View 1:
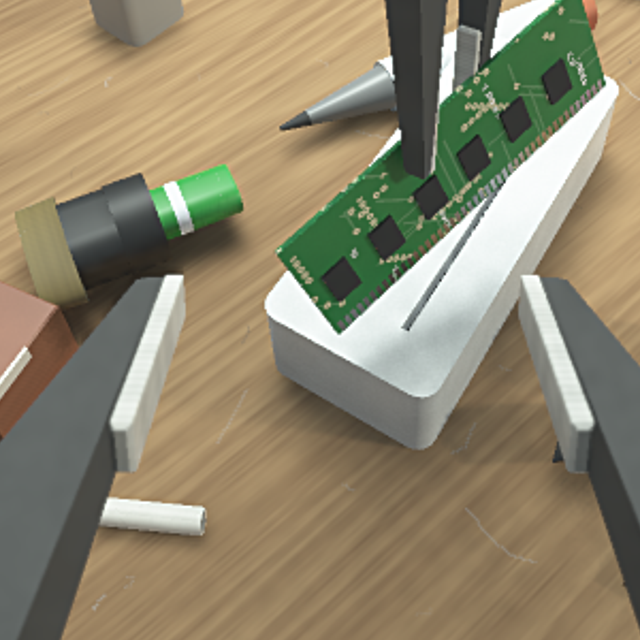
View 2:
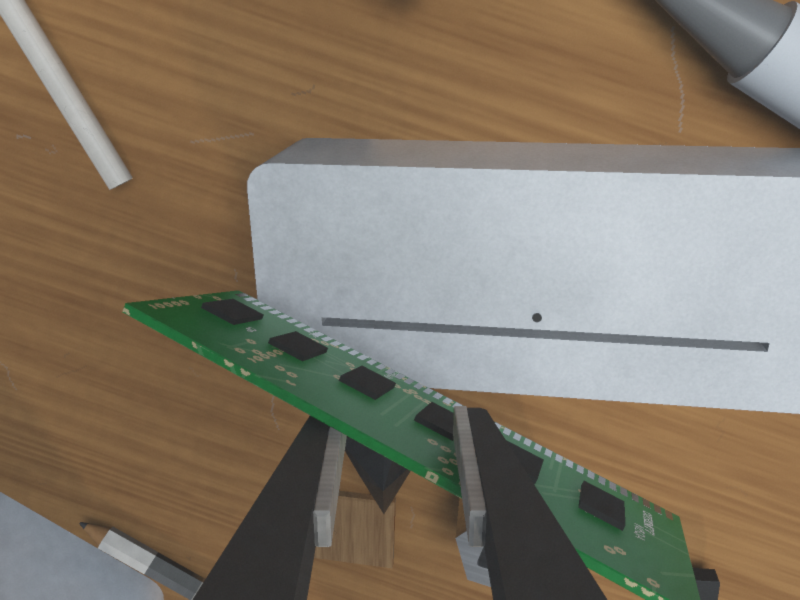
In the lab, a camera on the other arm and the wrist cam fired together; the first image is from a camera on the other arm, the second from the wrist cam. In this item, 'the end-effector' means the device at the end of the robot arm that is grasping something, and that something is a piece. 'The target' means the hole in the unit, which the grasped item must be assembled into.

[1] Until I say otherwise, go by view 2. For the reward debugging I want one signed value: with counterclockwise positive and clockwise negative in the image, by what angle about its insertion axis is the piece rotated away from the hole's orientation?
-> -20°
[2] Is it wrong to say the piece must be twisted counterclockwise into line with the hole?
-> No
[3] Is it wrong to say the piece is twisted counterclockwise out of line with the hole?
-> Yes
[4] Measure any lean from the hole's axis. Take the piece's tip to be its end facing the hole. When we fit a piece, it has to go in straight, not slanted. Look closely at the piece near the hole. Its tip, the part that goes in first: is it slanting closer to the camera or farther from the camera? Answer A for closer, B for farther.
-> B
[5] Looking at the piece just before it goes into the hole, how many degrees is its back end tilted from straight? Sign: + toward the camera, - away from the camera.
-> +18°
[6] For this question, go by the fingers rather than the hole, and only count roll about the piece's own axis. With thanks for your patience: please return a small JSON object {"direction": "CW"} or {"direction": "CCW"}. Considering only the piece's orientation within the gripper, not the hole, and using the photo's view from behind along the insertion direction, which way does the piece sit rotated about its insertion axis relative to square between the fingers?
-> {"direction": "CW"}
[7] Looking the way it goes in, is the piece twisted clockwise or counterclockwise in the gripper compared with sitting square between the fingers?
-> It's twisted clockwise in the gripper.
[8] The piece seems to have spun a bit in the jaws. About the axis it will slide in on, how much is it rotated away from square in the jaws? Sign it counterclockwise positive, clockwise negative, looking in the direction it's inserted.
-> -24°
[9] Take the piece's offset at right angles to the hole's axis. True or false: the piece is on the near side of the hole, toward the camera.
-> False
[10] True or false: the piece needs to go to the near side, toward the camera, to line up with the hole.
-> True
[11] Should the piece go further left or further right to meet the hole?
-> right
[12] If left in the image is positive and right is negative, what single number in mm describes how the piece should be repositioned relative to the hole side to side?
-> -18.3 mm
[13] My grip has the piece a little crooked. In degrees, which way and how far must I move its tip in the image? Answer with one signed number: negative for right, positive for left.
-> 9°
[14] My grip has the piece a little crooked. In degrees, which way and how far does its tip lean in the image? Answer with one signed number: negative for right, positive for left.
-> -9°
